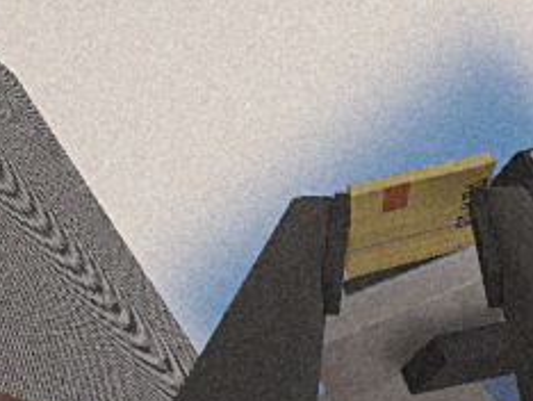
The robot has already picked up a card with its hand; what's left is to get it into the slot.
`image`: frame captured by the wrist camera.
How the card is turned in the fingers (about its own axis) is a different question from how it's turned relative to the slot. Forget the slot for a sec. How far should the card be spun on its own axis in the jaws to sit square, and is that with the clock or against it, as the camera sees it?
15 degrees with the clock
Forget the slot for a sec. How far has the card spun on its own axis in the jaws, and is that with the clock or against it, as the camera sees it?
15 degrees against the clock
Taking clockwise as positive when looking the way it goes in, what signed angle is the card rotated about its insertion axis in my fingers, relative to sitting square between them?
-15°
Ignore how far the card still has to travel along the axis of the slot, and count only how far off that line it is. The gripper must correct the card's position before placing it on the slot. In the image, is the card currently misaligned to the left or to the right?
To the right
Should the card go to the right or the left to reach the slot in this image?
The left
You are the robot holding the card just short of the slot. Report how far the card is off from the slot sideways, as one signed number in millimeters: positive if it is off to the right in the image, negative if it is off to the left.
+1.3 mm
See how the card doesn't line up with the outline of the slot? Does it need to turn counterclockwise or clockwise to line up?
counterclockwise
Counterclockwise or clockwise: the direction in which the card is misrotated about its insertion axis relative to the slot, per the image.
clockwise
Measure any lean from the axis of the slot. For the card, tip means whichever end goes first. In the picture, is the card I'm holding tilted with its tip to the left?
Yes
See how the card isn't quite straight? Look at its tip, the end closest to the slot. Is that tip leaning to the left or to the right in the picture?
Left
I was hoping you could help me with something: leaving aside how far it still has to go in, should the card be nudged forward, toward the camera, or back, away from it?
back
